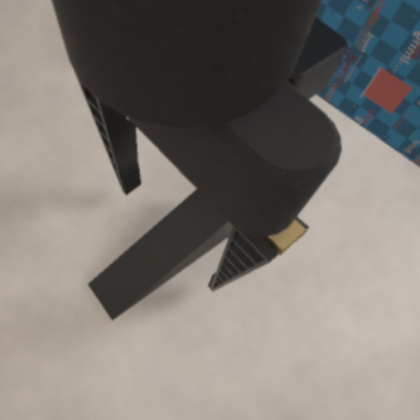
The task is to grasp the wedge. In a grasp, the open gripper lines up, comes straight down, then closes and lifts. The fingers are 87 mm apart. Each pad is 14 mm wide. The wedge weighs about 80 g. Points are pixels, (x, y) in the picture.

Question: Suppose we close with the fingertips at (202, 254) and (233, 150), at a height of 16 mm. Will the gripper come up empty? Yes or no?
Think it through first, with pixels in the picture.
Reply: Way in: a finger hits the wedge at (198, 246).
Answer: Yes
